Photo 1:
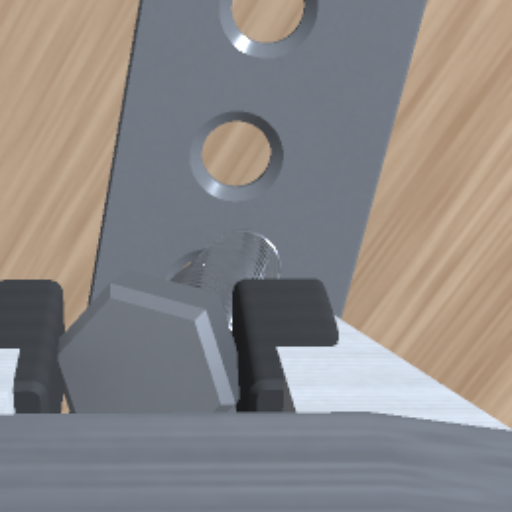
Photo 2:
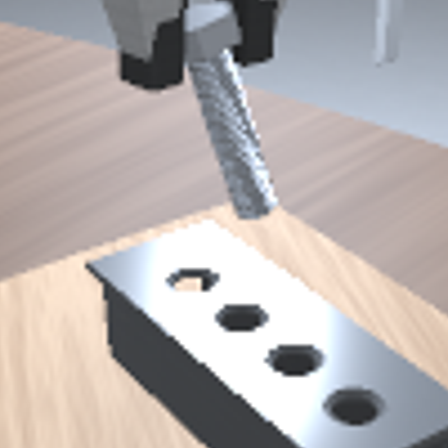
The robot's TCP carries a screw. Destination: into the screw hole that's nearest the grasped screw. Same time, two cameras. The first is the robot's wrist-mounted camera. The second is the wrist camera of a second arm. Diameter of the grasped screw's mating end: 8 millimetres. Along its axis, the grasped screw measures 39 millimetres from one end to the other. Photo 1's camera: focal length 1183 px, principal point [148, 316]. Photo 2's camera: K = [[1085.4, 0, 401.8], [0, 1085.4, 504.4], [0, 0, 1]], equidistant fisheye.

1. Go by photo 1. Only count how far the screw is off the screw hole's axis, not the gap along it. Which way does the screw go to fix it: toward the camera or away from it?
Toward the camera, 4.1 mm.

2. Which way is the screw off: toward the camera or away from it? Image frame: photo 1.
Away from the camera, 4.1 mm.

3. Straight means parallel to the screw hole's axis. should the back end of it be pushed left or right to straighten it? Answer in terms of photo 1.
right

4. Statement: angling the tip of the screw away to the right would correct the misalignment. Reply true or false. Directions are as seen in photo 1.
false

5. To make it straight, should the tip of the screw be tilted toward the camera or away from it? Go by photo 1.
The tip should be tilted 10.3° toward the camera.

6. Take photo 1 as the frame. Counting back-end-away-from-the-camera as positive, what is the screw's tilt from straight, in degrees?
-10.3 degrees
